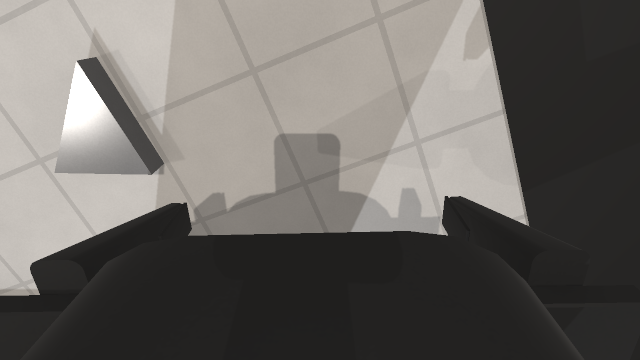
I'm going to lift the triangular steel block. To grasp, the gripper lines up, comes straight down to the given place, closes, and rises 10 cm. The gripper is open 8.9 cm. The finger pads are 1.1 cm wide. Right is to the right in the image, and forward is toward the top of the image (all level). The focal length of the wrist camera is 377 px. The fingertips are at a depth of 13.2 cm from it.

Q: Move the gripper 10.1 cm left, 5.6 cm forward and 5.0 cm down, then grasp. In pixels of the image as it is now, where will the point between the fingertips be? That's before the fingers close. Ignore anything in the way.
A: (74, 34)

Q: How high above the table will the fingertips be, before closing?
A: 0.9 cm

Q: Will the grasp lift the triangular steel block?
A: No.
